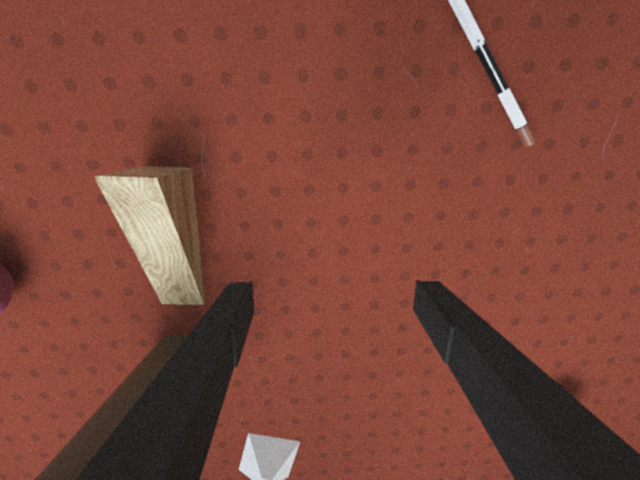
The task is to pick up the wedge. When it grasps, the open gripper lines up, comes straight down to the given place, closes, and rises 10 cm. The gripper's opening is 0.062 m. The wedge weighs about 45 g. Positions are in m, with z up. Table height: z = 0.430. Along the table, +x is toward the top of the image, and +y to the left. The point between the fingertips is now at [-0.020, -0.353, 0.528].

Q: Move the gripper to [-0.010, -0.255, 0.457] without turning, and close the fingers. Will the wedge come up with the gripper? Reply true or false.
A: true

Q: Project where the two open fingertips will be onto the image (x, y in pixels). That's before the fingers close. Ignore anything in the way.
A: [102, 222] and [210, 222]

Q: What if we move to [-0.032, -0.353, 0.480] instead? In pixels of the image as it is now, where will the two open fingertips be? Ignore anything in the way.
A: [270, 271] and [383, 271]

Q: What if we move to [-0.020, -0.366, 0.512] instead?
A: [289, 276] and [430, 275]
